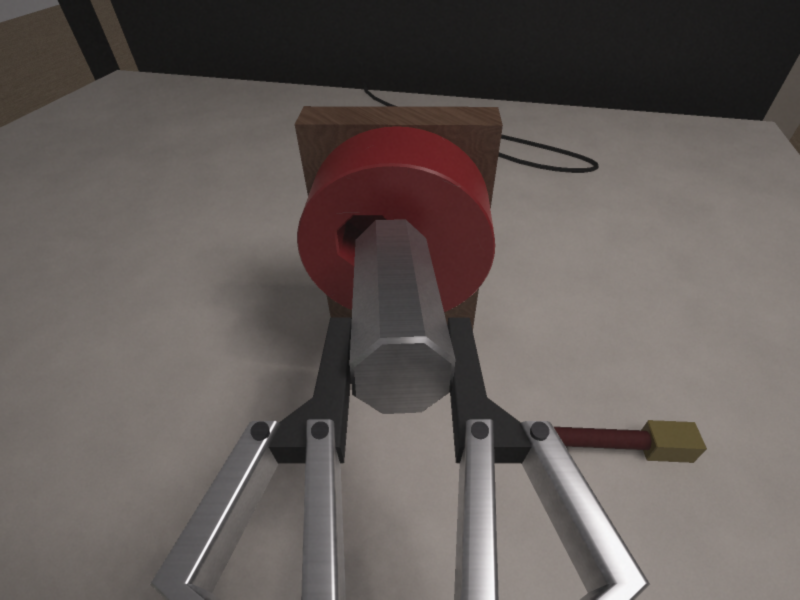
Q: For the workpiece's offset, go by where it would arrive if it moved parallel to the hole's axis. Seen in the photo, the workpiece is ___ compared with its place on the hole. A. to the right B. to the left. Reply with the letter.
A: A

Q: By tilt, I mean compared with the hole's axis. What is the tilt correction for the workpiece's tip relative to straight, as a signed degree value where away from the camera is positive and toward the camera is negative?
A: -12°

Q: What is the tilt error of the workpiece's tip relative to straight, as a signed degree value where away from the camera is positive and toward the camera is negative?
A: +12°

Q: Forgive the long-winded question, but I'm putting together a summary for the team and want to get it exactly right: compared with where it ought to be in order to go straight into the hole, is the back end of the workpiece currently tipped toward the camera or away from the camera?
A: Toward

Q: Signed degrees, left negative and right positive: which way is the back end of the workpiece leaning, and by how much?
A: +5°

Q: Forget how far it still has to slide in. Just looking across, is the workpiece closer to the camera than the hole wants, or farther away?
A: closer

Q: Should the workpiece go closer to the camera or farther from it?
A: Farther

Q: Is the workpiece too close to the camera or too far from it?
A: Too close
